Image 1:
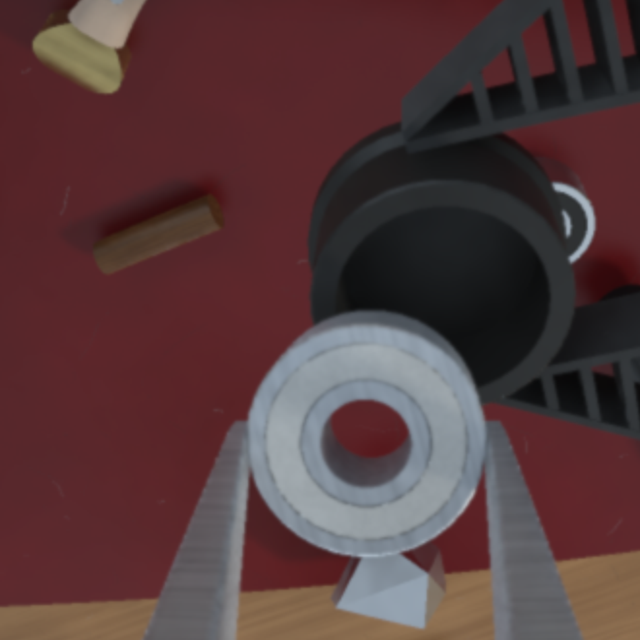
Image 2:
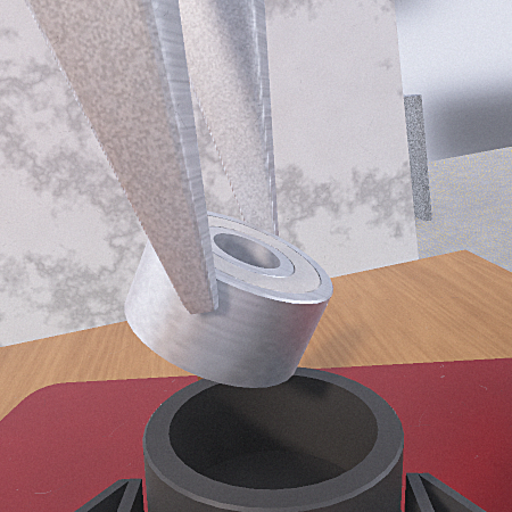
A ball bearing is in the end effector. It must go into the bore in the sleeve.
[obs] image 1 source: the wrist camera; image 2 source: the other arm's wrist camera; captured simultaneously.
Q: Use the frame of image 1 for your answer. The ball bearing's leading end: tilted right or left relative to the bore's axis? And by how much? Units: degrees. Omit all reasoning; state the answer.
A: right, 1 degree
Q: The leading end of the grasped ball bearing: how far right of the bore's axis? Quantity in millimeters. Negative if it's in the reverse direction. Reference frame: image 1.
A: -11
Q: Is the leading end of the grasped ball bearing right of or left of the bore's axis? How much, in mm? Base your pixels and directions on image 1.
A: left, 11 mm
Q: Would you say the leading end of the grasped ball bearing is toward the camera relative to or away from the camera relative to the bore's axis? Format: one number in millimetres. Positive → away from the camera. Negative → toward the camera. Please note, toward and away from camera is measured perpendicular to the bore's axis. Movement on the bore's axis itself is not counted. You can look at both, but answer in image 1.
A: 12
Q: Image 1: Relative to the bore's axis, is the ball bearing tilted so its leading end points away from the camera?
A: yes
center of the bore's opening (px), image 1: [443, 305]
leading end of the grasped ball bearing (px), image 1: [371, 418]
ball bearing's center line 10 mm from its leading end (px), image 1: [367, 434]
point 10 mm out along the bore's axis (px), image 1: [447, 342]
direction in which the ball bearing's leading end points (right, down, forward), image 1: [0.03, -0.17, 0.99]
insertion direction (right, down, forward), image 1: [0.00, -0.55, 0.83]
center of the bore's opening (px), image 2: [273, 421]
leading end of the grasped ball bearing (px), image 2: [214, 328]
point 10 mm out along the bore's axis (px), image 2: [272, 359]
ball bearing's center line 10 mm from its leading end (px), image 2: [236, 277]
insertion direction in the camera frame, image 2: [0.01, 0.97, 0.23]
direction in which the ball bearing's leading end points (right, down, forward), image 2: [-0.39, 0.88, 0.28]
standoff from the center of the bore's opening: 9 mm
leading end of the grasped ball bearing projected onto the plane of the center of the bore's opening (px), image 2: [216, 380]
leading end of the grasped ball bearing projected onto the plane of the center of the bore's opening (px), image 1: [372, 380]
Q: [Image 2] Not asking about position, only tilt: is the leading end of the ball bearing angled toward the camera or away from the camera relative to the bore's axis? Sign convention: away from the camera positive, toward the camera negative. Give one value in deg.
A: 6
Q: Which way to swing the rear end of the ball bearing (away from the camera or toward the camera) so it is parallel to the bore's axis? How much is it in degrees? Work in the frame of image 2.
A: away, 6 degrees
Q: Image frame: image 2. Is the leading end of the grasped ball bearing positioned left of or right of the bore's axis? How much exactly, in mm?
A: left, 9 mm
